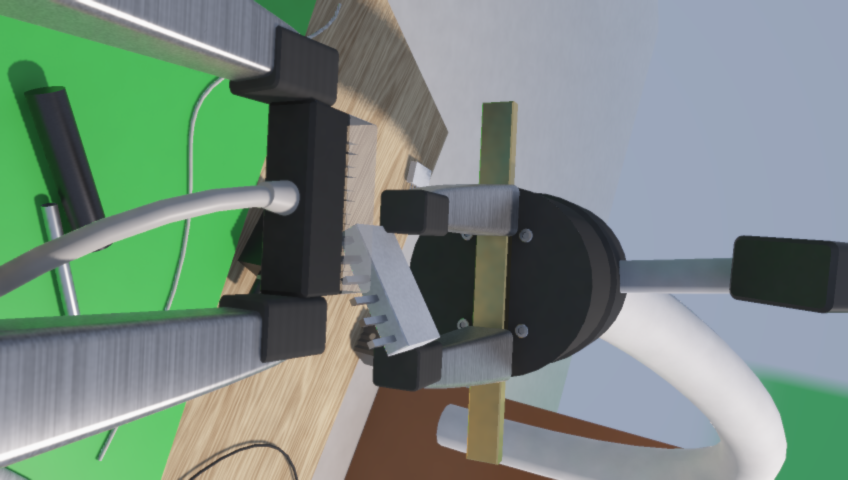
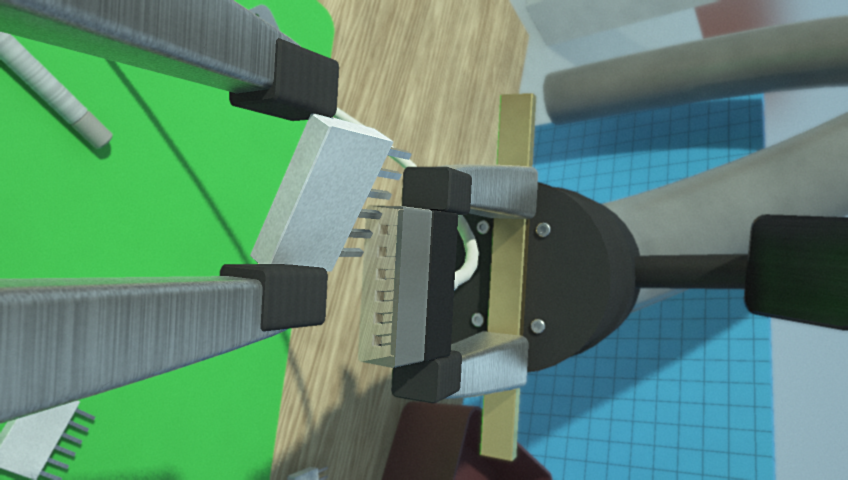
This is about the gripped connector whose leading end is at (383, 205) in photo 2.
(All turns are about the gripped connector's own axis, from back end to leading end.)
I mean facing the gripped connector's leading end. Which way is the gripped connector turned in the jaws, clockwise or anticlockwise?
Anticlockwise
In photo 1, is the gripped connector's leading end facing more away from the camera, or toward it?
Toward
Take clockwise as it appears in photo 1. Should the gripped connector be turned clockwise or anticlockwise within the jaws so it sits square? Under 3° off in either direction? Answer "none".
Clockwise
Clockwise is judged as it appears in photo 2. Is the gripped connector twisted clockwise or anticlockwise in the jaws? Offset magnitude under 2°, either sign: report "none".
Clockwise
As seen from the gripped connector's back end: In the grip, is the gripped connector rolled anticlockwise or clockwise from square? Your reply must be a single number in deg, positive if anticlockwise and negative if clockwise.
-29
